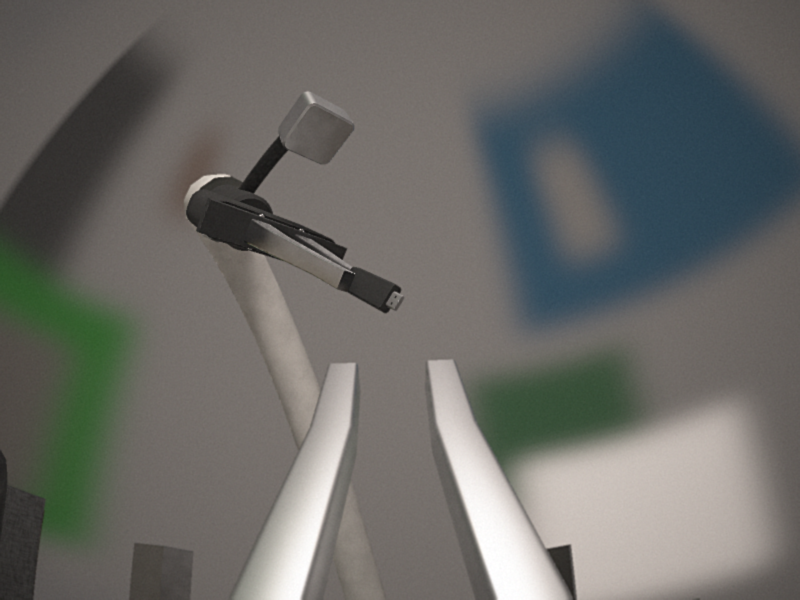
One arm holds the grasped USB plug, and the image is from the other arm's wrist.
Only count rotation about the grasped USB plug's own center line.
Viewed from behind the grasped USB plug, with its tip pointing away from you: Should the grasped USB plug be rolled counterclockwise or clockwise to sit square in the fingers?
clockwise
